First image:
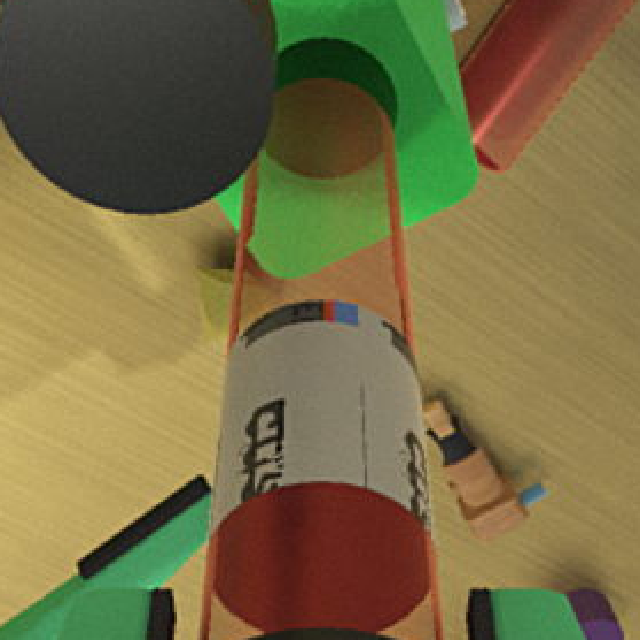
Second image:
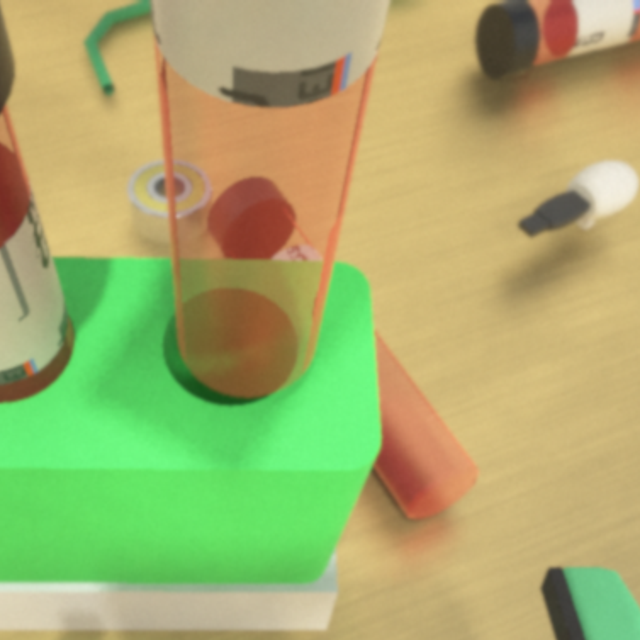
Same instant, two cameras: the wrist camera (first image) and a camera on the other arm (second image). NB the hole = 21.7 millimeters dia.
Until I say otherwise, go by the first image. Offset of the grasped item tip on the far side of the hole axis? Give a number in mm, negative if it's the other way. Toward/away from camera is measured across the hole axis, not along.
3
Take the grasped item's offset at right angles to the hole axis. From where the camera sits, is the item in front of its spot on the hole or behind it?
behind
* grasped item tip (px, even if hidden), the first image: (321, 146)
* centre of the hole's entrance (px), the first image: (323, 111)
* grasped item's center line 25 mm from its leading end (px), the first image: (321, 235)
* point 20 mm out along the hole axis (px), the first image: (323, 176)
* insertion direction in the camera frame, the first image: [0.00, -0.67, 0.75]
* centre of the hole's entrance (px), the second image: (230, 345)
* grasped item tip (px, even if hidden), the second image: (247, 338)
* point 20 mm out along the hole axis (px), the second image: (232, 270)
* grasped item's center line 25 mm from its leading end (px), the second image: (253, 234)
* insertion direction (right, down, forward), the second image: [-0.04, 0.36, 0.93]
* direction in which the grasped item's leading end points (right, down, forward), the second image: [-0.04, 0.36, 0.93]
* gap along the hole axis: 5 mm
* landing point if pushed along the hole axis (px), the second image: (246, 355)
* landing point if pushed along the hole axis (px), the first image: (321, 130)
